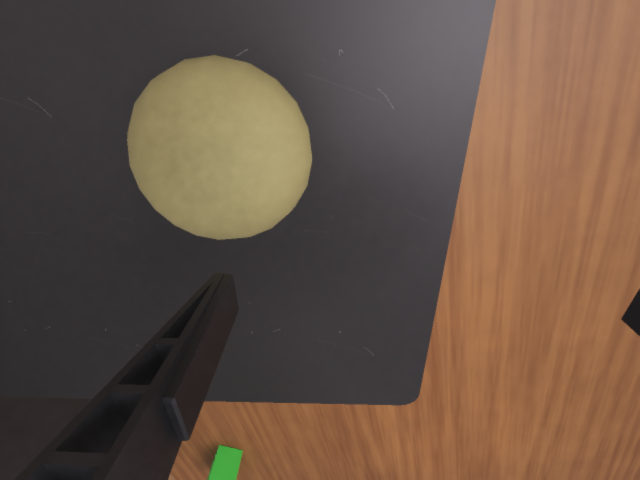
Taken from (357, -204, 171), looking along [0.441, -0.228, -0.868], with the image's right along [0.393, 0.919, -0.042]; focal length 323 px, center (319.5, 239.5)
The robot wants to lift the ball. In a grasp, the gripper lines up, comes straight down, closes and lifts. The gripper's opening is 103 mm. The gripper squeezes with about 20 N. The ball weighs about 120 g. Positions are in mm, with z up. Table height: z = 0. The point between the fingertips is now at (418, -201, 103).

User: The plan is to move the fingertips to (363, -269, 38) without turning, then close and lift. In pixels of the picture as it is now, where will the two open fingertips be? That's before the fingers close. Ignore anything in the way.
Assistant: (71, 142) and (317, 143)

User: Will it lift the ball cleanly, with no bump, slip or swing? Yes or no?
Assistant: Yes

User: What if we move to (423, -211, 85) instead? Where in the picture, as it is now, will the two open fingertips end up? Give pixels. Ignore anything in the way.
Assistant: (234, 277) and (551, 283)

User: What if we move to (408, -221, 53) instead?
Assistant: (215, 207) and (474, 211)
